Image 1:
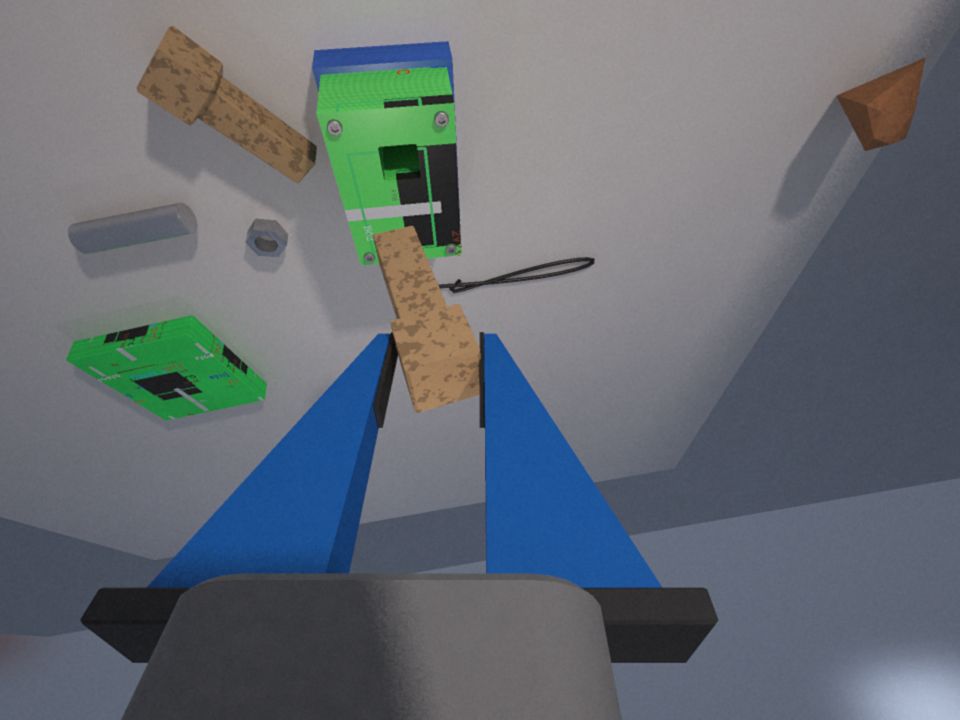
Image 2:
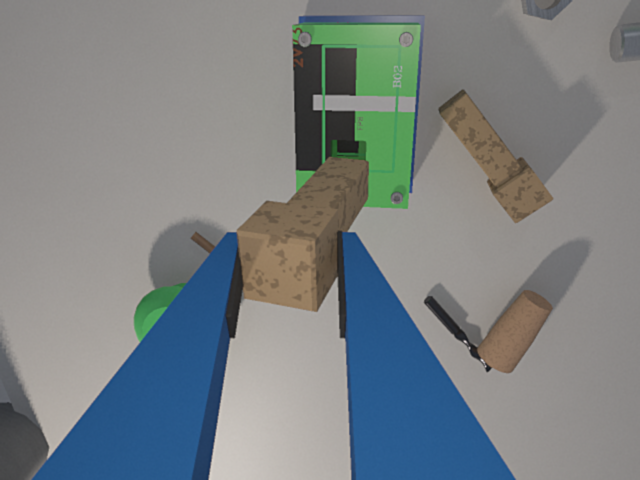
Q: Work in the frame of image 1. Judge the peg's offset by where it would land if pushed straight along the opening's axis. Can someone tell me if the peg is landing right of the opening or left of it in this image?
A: It's landing left of it.
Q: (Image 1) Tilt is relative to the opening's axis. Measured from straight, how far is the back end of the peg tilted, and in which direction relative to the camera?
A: 5.7°, toward the camera
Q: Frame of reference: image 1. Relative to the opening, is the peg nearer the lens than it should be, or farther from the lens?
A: Farther
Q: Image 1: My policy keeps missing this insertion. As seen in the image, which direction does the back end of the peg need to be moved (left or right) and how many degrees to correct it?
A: Left, 10.4 degrees
